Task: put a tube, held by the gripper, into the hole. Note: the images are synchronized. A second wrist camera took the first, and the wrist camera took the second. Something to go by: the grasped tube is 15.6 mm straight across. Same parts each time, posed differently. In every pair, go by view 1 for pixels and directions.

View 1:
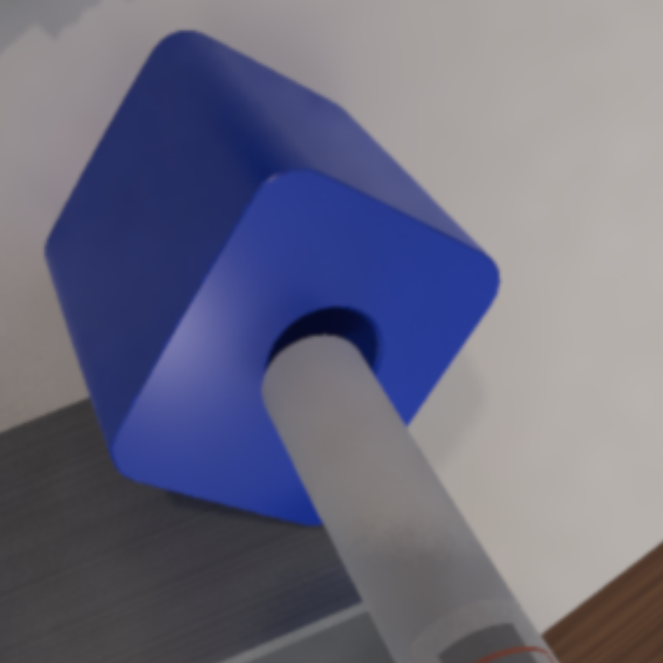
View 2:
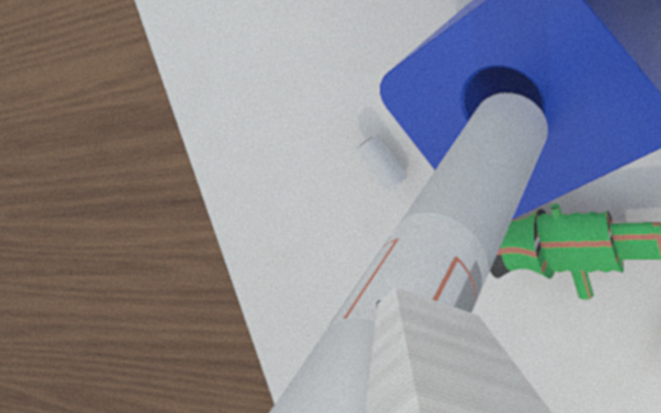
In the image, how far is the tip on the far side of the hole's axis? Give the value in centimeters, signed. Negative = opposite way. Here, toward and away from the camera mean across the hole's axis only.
-0.29
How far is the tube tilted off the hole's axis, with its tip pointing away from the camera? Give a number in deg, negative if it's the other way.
0
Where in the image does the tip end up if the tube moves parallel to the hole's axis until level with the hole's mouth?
(300, 359)

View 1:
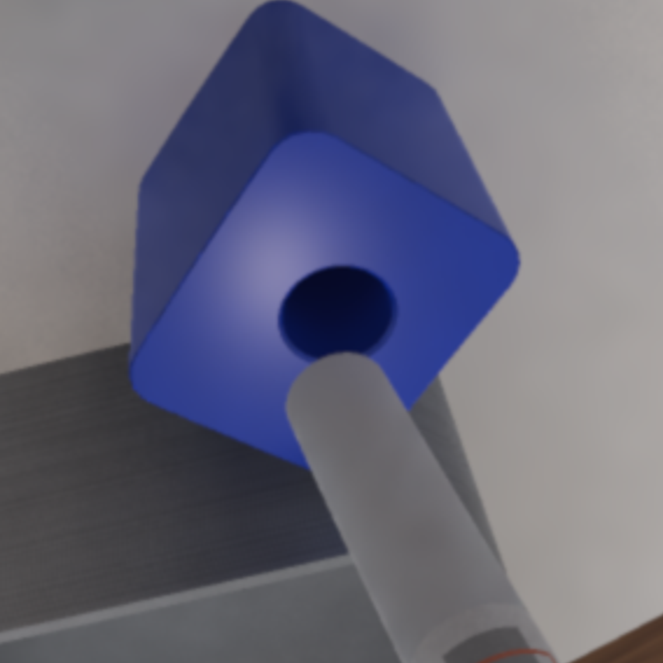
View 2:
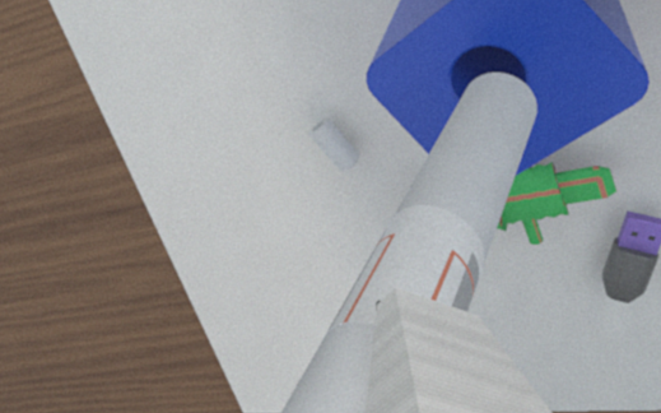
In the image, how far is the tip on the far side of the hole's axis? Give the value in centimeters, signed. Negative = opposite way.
0.24
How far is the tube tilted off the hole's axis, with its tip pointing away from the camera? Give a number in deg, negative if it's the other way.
1
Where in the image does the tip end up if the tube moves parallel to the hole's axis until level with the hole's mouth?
(322, 333)

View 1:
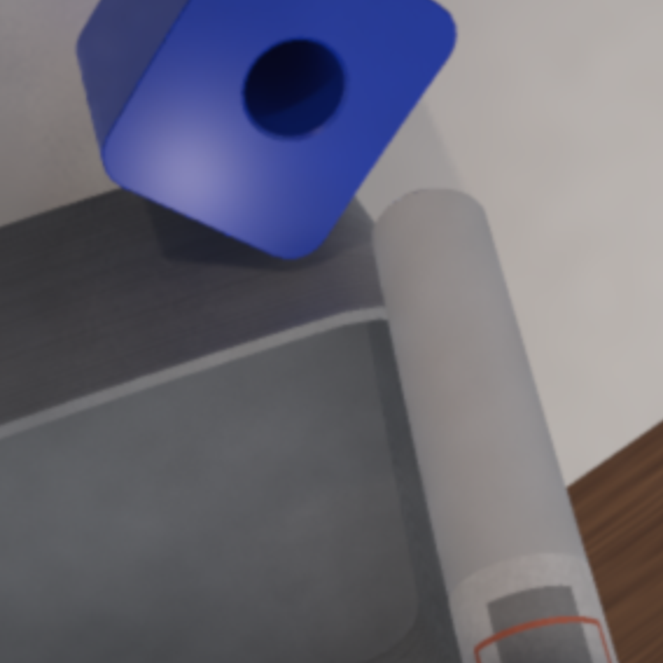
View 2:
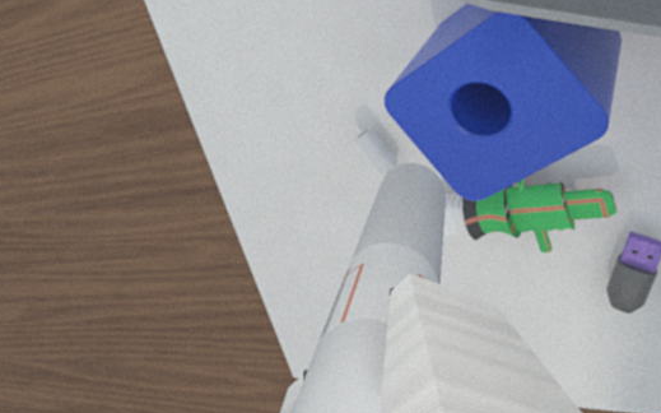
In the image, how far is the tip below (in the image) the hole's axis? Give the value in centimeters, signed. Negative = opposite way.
0.21
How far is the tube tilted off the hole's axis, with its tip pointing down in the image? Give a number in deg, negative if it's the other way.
-18
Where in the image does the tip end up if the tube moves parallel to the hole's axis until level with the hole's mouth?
(323, 95)

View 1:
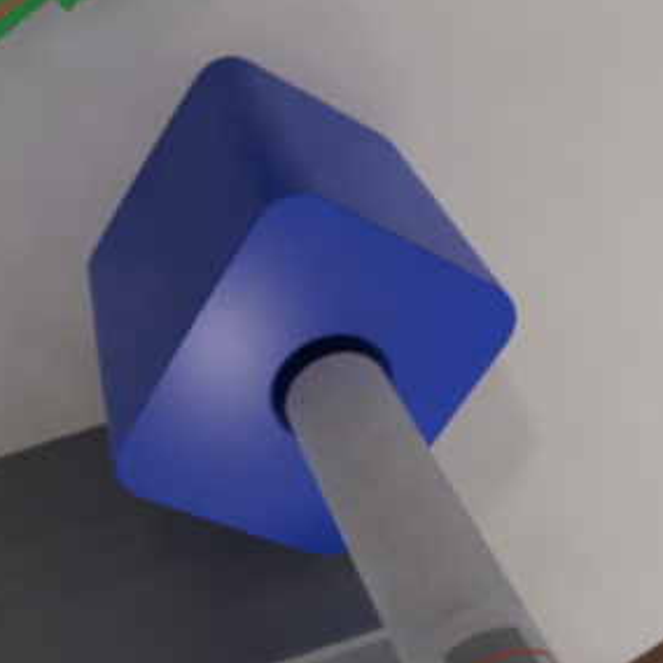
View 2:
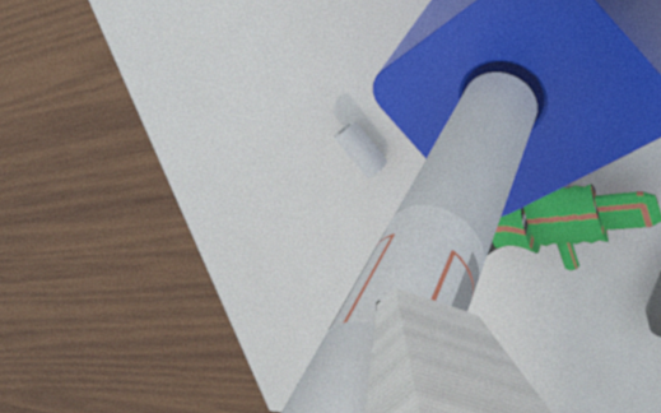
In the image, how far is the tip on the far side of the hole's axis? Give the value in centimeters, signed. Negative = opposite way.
-0.02
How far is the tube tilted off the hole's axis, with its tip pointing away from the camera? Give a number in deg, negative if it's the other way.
-1
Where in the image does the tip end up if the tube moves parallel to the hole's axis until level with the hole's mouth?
(332, 388)
